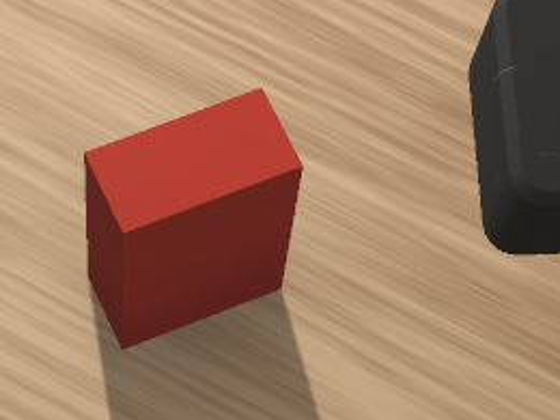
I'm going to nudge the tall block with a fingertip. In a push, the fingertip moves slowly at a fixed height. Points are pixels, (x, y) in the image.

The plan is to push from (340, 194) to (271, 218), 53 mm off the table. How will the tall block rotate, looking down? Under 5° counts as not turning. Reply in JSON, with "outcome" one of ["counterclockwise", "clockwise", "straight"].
{"outcome": "clockwise"}
